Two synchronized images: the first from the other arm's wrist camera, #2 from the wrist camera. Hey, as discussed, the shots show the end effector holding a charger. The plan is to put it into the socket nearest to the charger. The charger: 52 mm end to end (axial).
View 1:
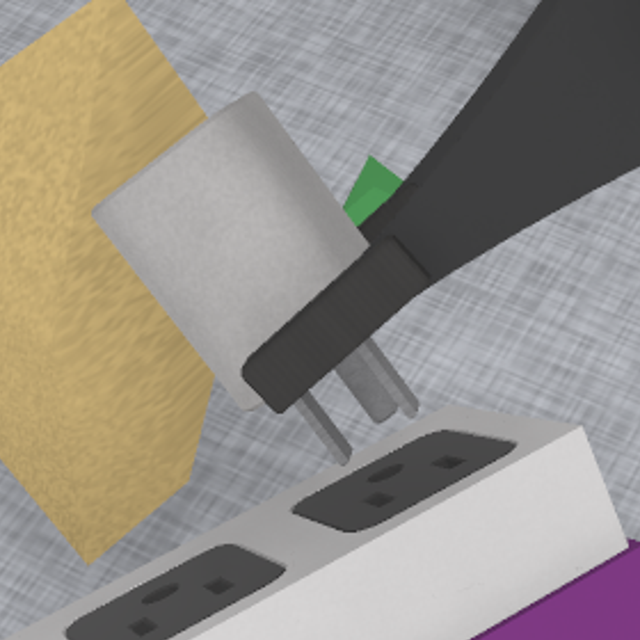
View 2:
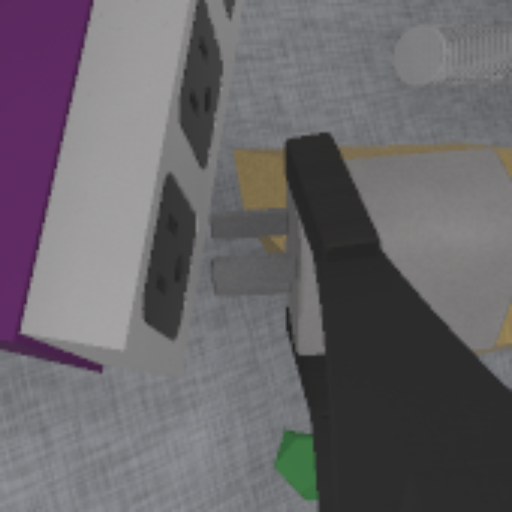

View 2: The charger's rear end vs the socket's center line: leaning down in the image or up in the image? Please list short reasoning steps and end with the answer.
Tip at [212, 266]
50 mm back along its center line: [480, 251]
If it were straight, that would be at [493, 298]
The difference has a component of 46.5 px up in the image
At about 5.47 px/mm, that's 46.5 / 5.47 = 8.5 mm
Its rear end leans asin(8.5 / 50) = 10° that way, so its tip points down in the image
Answer: Up

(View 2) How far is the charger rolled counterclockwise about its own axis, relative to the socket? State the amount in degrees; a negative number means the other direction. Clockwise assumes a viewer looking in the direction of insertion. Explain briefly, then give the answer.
Across its tip, its midline runs from [211, 241] to [213, 292]
Matched to the socket, that would run from [210, 232] to [214, 300]
So it's rolled about 30° clockwise
Answer: -30

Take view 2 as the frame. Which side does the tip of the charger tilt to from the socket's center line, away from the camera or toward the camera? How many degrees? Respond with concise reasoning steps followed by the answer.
If it were straight, the charger would be seen about 79° from end-on
It's seen about 89° from end-on
Its rear end leans 89 - 79 = 10° away from the camera, so its tip points toward the camera
Answer: Toward, 10°
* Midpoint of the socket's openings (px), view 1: [400, 477]
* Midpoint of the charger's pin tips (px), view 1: [384, 426]
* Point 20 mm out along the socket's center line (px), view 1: [350, 360]
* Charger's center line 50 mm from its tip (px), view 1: [182, 157]
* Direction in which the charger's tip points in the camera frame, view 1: [0.59, 0.77, 0.23]
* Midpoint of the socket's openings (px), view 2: [172, 261]
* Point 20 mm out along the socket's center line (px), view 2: [269, 272]
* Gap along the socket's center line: 8.8 mm
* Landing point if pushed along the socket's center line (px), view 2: [170, 261]
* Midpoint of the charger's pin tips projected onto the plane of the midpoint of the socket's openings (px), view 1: [406, 477]
